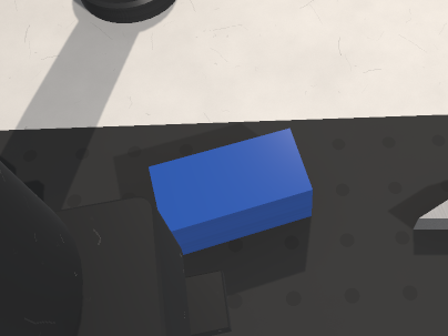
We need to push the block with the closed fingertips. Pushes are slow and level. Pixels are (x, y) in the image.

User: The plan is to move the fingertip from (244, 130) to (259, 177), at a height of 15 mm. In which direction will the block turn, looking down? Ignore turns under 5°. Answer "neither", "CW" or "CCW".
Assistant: CW
